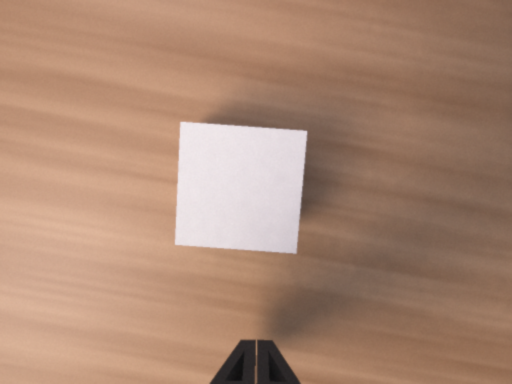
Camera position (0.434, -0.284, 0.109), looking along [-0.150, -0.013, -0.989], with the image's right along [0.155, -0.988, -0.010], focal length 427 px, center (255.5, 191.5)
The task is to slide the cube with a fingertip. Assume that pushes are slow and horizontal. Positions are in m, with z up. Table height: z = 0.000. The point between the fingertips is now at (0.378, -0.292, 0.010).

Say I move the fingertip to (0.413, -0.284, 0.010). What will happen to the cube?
It slides along with almost no turn.
